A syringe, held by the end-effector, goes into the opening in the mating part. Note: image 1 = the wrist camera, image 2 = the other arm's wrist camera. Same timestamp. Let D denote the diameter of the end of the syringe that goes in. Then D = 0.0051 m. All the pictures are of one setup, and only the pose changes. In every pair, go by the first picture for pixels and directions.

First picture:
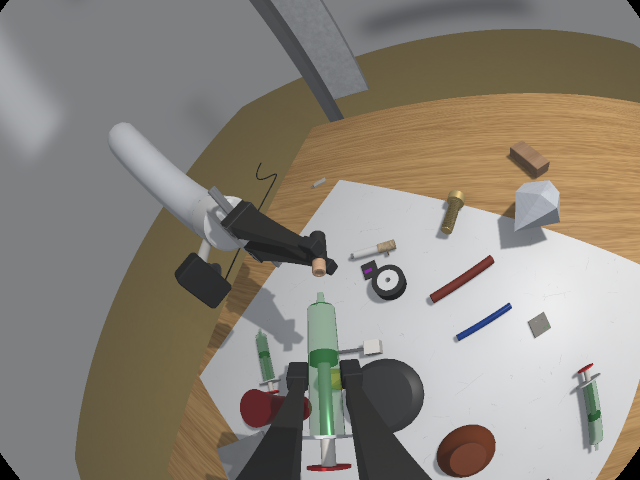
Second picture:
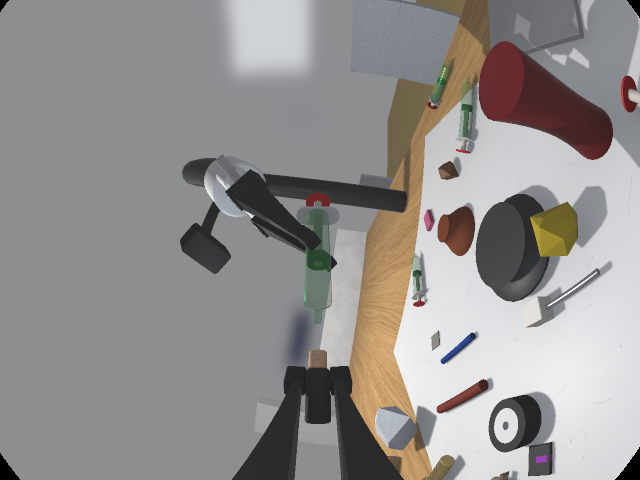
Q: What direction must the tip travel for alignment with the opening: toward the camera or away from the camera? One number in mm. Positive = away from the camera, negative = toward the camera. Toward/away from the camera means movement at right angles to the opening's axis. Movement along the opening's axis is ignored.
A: 0.0
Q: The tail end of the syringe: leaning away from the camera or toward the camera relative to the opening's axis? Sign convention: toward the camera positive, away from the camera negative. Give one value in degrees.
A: 0

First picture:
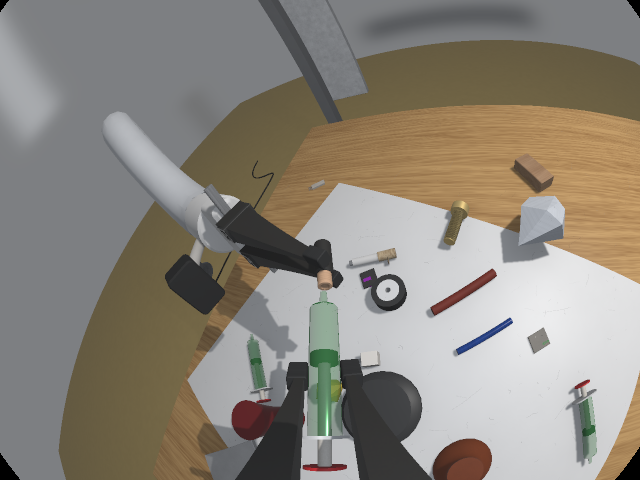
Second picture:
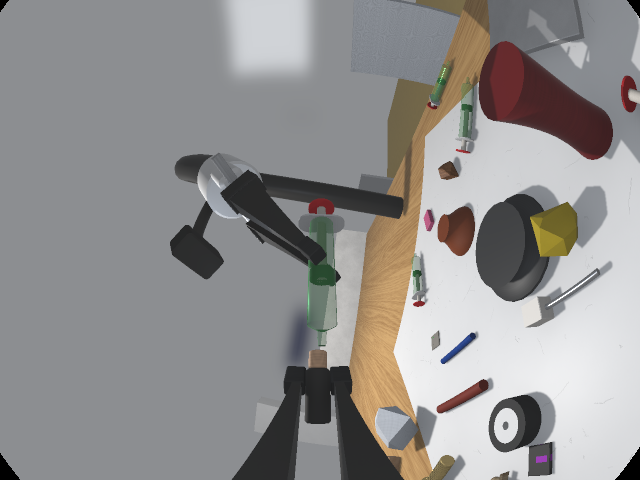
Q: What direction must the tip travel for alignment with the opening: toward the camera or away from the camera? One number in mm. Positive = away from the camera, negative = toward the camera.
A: -2.8
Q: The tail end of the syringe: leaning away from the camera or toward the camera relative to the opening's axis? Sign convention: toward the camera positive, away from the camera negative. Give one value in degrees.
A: -1

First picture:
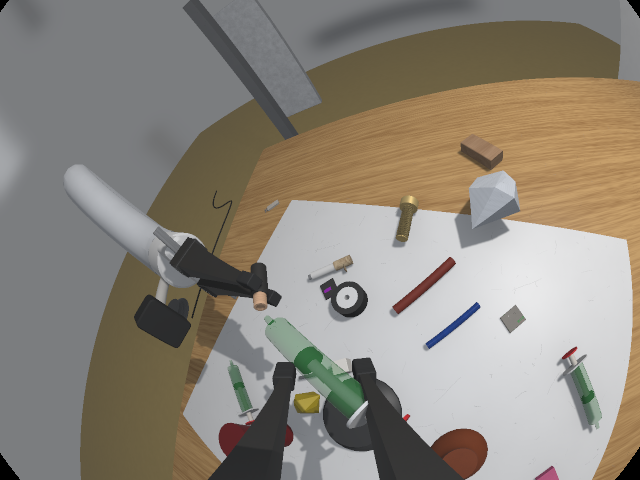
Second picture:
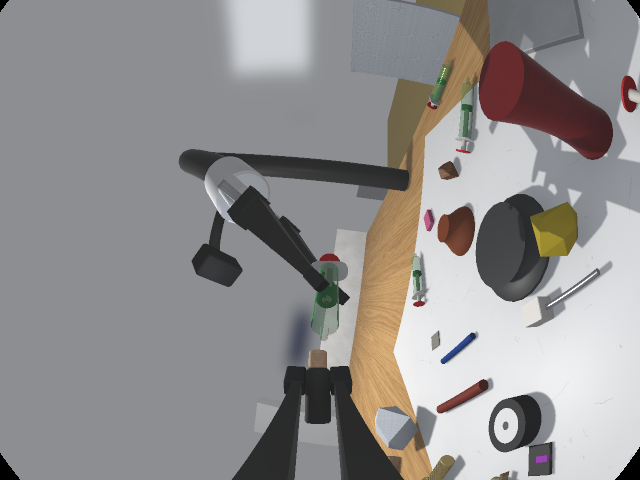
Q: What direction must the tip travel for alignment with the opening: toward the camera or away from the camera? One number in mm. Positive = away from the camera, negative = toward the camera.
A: -1.2
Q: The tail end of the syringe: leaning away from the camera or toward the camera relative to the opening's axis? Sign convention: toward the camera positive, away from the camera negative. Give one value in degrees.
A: +16

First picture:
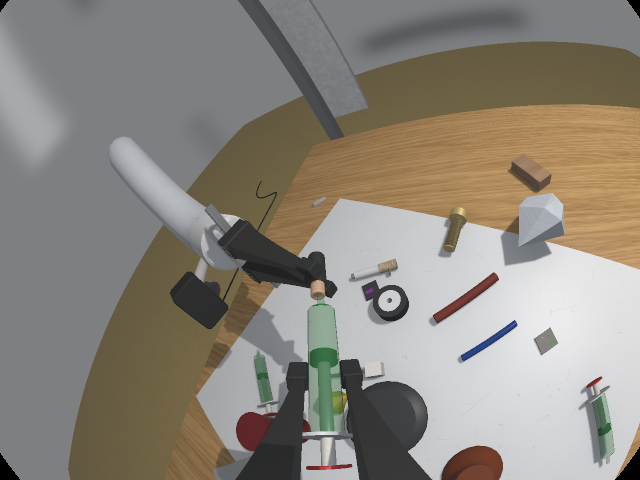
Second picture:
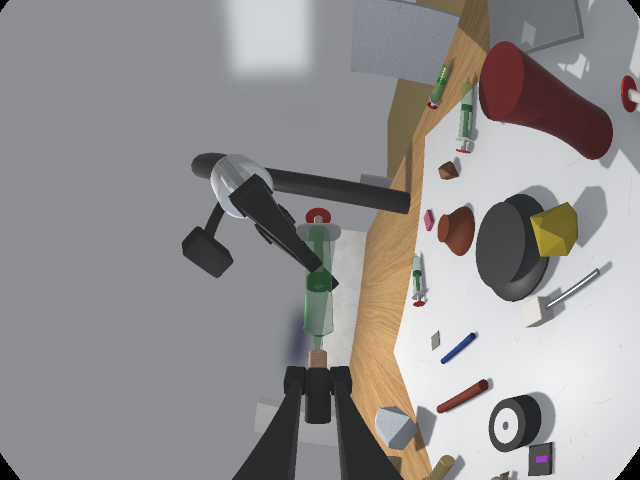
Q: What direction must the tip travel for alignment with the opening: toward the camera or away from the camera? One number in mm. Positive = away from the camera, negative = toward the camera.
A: +0.4
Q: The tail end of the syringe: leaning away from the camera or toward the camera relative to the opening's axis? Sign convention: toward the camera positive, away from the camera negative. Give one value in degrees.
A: 0

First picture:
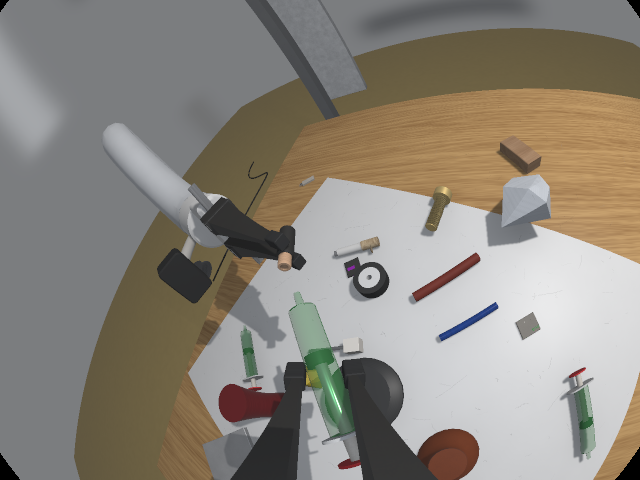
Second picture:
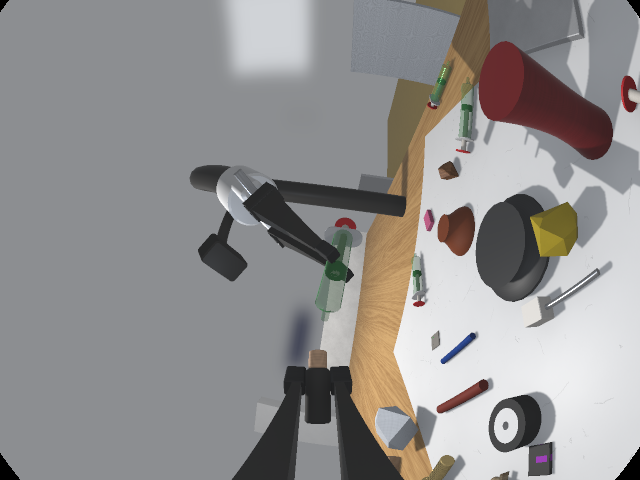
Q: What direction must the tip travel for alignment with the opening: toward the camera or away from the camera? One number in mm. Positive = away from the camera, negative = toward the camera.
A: +1.5
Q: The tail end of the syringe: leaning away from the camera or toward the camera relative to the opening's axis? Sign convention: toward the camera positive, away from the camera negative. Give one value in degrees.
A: -3
